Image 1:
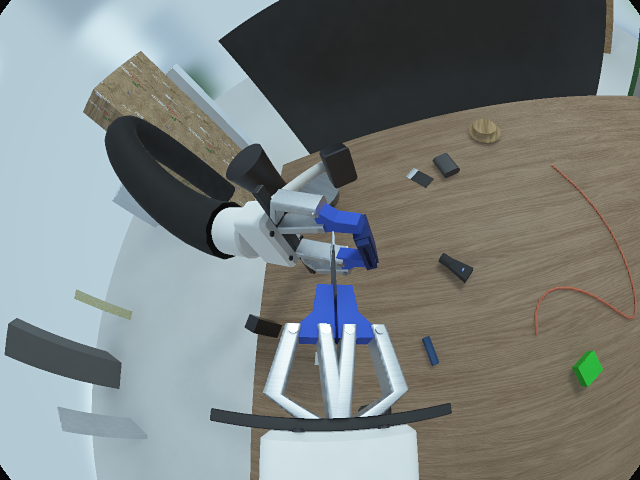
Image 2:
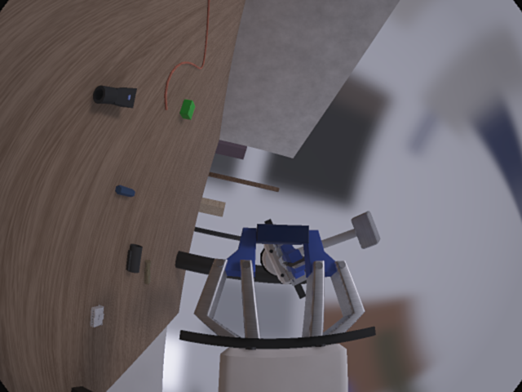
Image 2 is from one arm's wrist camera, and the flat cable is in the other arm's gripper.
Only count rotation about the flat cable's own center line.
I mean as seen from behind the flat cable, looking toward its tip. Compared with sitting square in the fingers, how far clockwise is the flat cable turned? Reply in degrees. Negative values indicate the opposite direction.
-3
